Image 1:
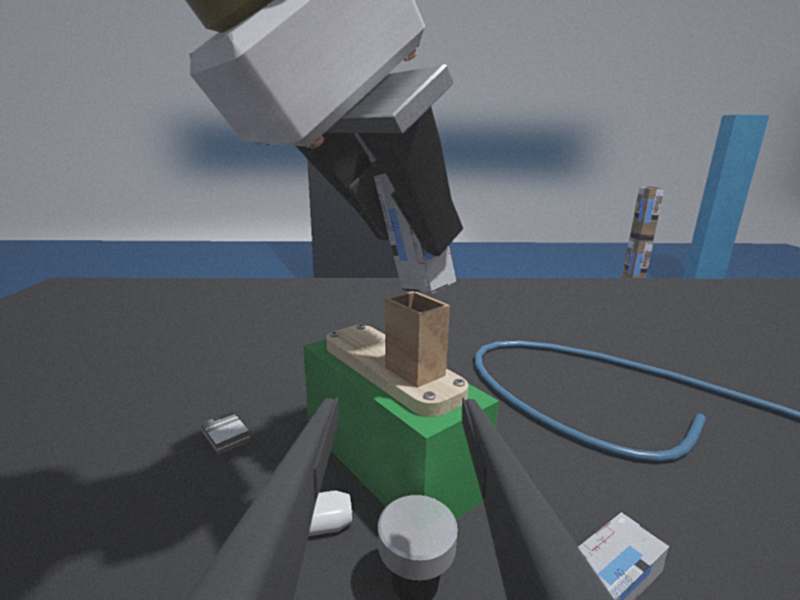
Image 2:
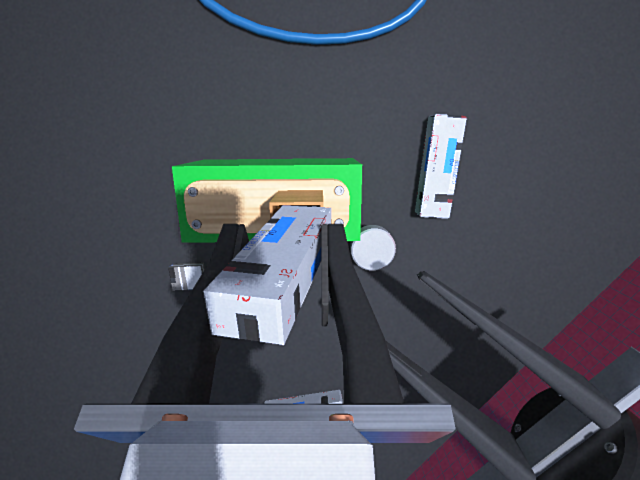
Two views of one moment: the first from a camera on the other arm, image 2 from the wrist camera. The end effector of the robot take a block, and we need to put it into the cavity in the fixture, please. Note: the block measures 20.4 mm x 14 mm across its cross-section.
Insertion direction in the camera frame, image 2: [0.00, -0.29, 0.96]
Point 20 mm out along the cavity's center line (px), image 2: x=293, y=233
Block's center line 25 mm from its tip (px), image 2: x=291, y=246
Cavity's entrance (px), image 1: x=416, y=301
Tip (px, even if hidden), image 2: x=308, y=220
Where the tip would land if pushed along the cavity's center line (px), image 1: x=428, y=304
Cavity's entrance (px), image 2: x=297, y=221
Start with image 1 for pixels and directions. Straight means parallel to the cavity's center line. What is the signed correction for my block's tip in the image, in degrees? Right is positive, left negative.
-14.7°
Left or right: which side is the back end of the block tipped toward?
Left
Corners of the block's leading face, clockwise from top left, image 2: x=286, y=206, x=329, y=208, x=329, y=235, x=288, y=232
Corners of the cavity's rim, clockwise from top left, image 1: x=389, y=298, x=414, y=292, x=445, y=305, x=420, y=312
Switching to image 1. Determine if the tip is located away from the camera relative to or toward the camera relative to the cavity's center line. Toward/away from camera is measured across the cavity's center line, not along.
Toward
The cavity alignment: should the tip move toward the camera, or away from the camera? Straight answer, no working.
Away
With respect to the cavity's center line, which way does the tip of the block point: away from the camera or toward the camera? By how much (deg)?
3.7° toward
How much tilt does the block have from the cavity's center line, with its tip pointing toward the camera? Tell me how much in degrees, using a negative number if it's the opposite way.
3.7
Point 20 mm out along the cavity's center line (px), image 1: x=418, y=258
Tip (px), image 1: x=429, y=287
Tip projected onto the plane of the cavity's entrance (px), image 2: x=308, y=216
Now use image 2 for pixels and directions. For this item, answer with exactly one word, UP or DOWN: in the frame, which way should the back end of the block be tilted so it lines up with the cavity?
UP
